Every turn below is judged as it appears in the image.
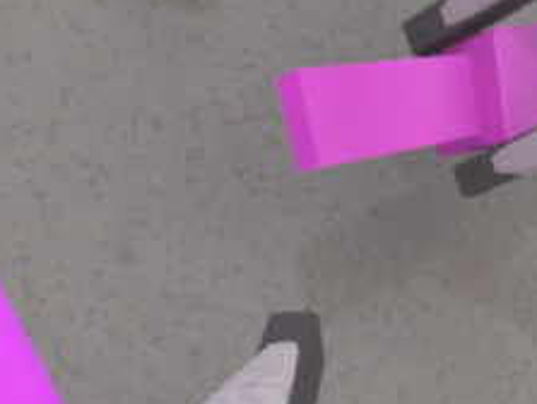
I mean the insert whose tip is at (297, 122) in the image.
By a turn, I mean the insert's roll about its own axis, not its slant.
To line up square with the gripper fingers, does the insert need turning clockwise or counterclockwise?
Counterclockwise
